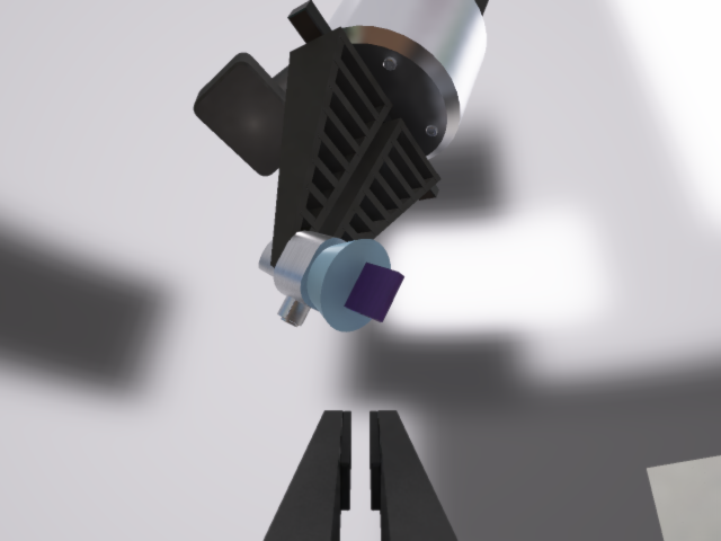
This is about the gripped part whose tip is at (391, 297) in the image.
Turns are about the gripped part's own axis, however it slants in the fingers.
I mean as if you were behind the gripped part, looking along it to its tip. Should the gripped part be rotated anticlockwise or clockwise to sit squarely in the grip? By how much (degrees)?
Anticlockwise, 11°
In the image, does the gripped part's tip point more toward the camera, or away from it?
Toward
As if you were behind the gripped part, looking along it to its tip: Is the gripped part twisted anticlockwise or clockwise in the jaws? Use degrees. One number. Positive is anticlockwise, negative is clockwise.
-11
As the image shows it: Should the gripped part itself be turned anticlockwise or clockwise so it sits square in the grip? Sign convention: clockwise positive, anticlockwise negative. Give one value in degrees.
11
